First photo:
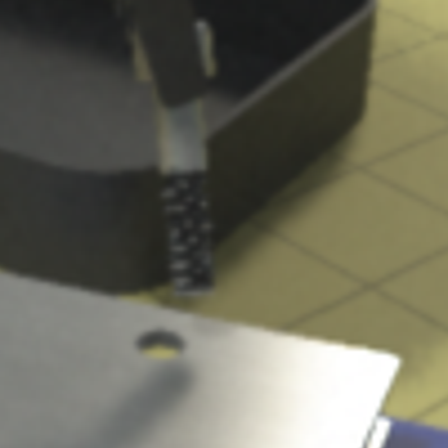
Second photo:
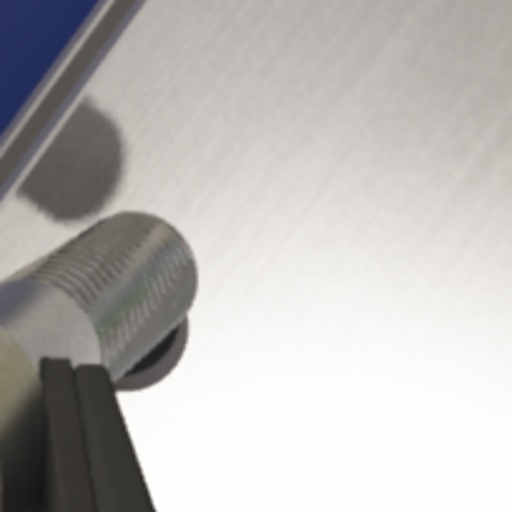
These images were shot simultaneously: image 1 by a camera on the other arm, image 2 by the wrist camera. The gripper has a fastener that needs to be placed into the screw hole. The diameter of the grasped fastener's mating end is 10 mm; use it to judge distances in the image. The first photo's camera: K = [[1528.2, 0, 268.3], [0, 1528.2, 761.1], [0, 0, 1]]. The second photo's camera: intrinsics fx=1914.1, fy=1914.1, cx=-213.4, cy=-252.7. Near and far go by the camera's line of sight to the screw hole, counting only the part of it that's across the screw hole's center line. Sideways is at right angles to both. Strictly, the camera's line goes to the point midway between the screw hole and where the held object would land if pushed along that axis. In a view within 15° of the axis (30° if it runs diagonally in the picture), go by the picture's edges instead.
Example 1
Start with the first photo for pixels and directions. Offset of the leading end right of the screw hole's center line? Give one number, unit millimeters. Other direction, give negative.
7.1
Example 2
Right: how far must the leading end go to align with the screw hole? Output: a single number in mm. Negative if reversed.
-7.1
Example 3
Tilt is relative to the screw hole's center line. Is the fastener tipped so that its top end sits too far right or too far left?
left
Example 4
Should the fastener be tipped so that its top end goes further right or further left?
right
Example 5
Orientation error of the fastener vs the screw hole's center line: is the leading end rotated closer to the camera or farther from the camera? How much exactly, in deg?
23.8° closer
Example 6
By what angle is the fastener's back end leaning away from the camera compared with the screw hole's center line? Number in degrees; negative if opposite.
23.8
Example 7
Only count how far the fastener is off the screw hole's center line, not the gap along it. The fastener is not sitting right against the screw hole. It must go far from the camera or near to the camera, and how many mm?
Near to the camera, by 2.5 mm.
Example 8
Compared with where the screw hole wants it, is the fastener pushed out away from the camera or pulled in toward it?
Pushed out
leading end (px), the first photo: (194, 292)
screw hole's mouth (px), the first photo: (160, 343)
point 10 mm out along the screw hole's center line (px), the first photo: (161, 302)
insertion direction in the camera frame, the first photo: [-0.07, 0.68, 0.73]
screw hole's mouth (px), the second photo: (123, 326)
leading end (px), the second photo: (139, 271)
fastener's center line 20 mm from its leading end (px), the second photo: (56, 333)
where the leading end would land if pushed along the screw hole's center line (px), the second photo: (120, 238)
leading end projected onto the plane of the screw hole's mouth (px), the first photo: (193, 339)
